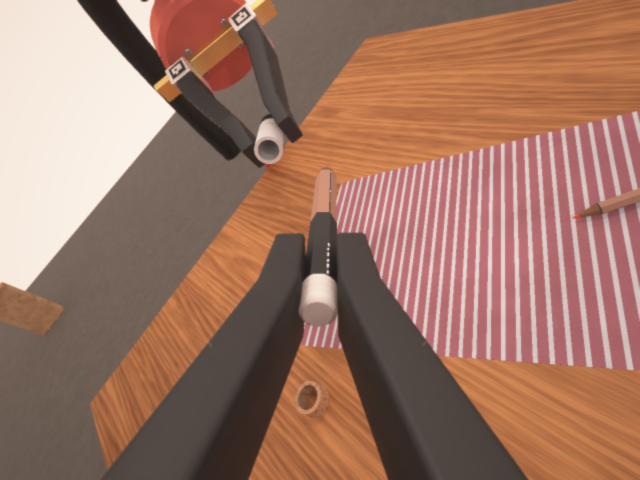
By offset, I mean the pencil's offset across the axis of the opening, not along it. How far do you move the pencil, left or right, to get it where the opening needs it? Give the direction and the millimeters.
32.0 mm left

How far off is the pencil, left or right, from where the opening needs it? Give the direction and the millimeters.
32.0 mm right

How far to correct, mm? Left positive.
32.0 mm

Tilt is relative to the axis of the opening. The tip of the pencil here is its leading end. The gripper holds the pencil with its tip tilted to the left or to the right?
The tip is tilted to the right.

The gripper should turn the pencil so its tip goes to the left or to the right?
So the tip goes to the left.

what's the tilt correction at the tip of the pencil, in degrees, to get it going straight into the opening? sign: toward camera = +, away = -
+3°
